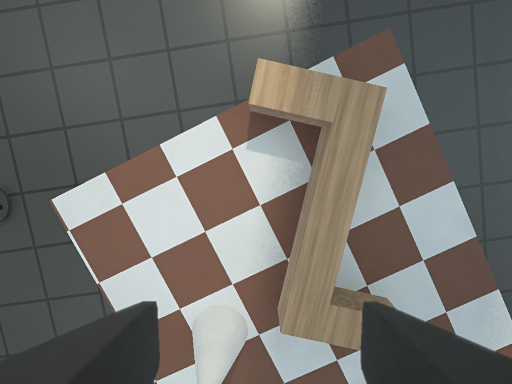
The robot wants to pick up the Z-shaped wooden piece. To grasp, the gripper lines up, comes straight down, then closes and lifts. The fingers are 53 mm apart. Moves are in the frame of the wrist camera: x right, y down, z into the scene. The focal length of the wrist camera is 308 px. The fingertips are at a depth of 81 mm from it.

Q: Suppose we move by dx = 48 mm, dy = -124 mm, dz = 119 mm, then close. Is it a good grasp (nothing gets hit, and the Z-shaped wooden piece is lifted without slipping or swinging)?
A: No.
